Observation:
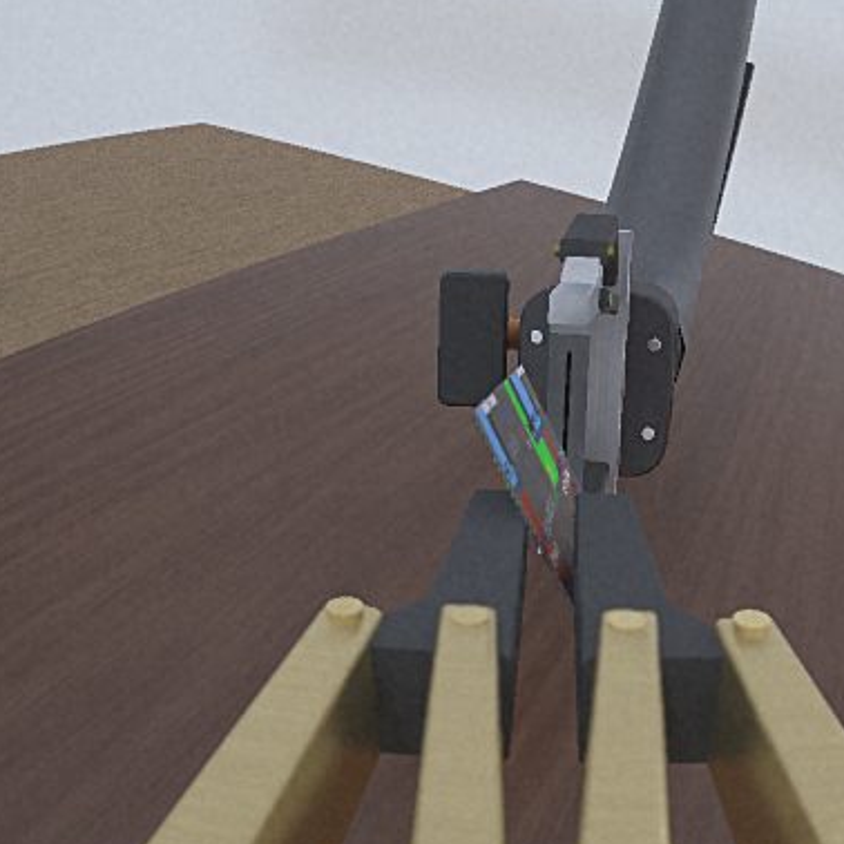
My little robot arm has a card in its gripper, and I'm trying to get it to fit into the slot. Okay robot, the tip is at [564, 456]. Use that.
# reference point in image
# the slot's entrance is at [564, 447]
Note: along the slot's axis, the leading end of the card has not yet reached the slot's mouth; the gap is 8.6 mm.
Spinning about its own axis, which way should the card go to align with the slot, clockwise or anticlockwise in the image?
It should go clockwise.
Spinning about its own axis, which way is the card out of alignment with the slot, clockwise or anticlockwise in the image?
It's out anticlockwise.
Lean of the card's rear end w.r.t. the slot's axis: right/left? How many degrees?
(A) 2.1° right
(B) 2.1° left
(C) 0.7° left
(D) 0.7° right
B
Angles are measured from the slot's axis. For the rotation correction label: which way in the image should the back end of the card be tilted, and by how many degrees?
Right, 2.1°
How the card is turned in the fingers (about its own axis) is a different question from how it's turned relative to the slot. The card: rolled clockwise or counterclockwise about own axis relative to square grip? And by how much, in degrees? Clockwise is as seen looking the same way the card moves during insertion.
Counterclockwise, 27.5°
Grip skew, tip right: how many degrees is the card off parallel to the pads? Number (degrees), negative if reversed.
2.4
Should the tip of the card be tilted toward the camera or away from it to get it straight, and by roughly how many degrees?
Toward the camera, 6.3°
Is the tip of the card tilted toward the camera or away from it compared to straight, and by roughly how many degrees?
Away from the camera, 6.3°
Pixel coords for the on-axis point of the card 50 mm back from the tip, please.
[555, 503]
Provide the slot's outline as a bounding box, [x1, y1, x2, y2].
[558, 354, 571, 534]
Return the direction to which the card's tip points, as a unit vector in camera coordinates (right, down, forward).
[0.04, -0.05, 1.00]
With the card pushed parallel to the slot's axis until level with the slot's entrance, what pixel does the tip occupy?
[564, 447]
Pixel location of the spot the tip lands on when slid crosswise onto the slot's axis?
[564, 456]
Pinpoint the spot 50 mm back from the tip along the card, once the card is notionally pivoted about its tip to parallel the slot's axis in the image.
[565, 527]
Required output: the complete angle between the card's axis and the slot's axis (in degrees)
6.6°
